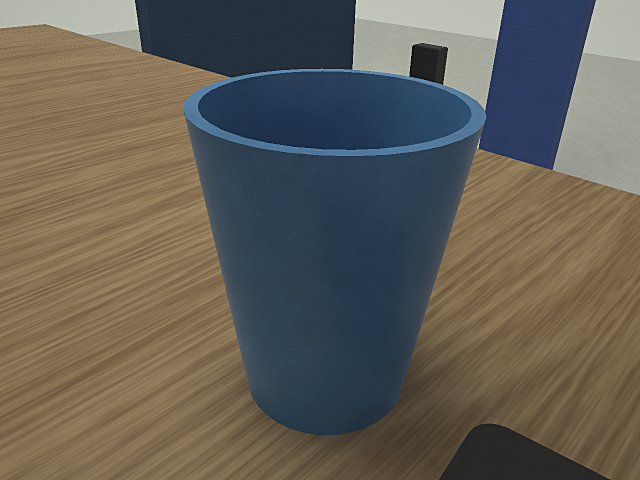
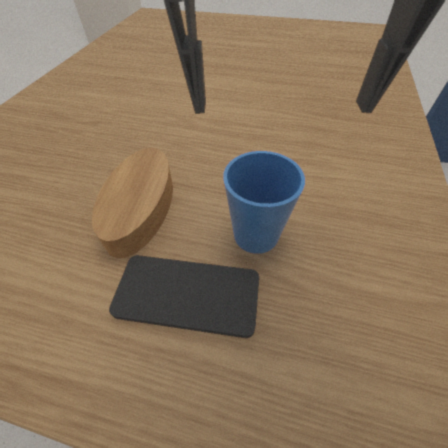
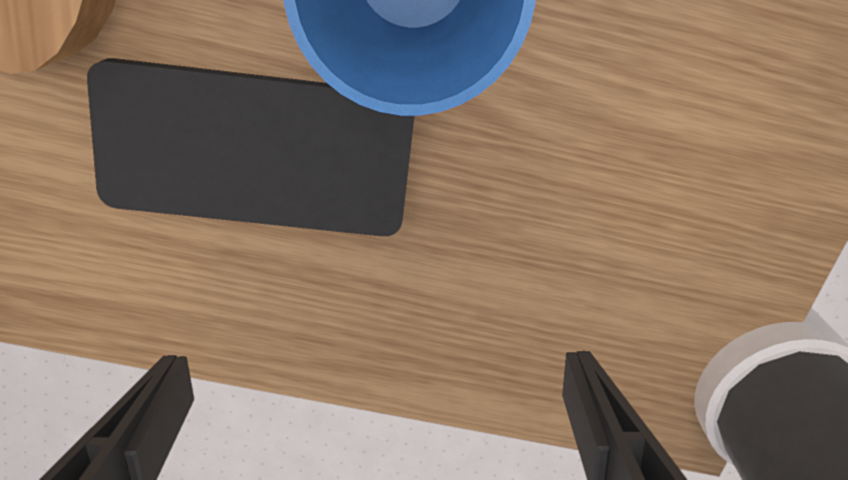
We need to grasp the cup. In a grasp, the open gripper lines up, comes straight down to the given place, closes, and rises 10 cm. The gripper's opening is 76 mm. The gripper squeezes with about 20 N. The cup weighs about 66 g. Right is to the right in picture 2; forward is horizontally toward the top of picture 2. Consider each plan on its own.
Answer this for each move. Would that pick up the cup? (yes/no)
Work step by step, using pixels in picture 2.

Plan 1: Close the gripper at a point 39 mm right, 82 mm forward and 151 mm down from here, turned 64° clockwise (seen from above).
Open fingertips: (269, 175) and (306, 220)
Their height above the table: 49 mm
Way in: clear.
The fingers overlap it by 46 mm from their tips.
They meet a corner or a slope.
That's too steep for friction to hold.
Answer: no

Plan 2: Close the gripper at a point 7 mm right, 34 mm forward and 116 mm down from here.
Open fingertips: (222, 208) and (306, 208)
Their height above the table: 84 mm
Way in: clear.
The fingers overlap it by 11 mm from their tips.
They meet a corner or a slope.
That's too steep for friction to hold.
Answer: no
